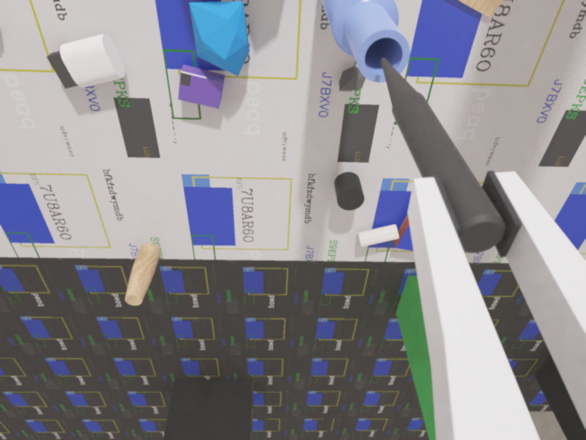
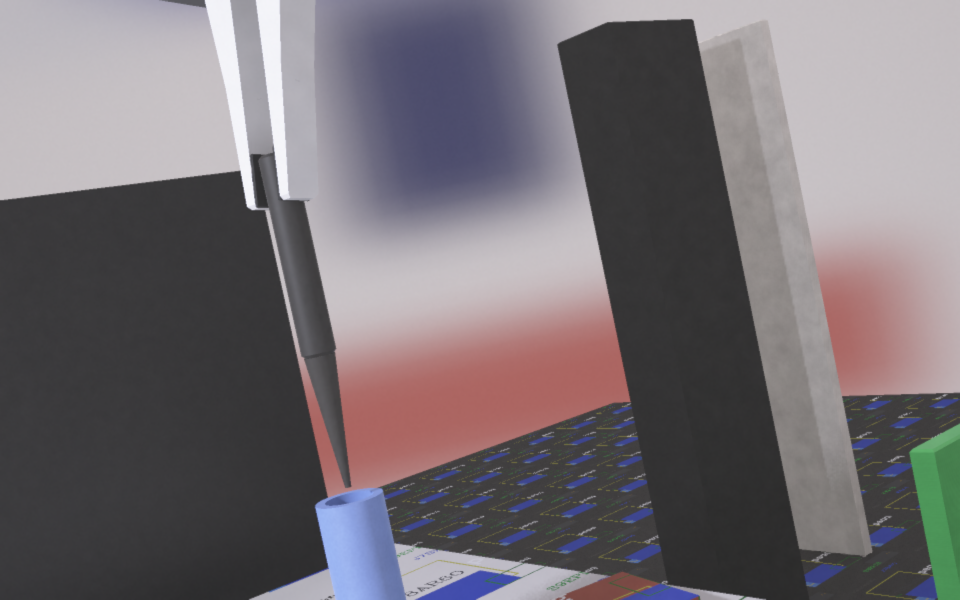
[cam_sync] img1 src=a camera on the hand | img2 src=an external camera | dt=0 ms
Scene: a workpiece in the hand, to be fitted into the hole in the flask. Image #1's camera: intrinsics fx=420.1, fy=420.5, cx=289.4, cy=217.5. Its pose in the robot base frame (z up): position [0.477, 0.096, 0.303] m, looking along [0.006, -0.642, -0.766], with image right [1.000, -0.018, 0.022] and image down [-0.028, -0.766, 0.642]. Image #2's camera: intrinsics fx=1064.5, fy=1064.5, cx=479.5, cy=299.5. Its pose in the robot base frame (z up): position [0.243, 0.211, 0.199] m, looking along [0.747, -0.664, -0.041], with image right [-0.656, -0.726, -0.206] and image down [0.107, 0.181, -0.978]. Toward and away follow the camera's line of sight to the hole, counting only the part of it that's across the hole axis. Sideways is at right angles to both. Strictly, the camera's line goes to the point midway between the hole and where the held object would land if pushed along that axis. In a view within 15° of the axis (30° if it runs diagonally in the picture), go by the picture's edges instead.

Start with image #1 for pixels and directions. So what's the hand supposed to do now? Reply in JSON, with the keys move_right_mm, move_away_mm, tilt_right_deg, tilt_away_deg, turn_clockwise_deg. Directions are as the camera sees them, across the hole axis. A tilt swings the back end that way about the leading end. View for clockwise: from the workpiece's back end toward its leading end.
{"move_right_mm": 0.7, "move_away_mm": 0.5, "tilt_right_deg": 0, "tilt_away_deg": 0, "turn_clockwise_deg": 0}
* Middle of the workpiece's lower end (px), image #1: (383, 60)
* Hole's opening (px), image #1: (383, 57)
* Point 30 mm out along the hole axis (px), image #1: (400, 87)
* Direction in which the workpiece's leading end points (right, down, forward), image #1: [-0.02, -0.64, 0.77]
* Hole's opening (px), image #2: (349, 498)
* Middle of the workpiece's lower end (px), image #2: (348, 487)
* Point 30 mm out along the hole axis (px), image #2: (328, 401)
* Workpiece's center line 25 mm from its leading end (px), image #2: (330, 406)
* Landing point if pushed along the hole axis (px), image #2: (350, 498)
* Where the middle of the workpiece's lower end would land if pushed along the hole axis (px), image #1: (381, 57)
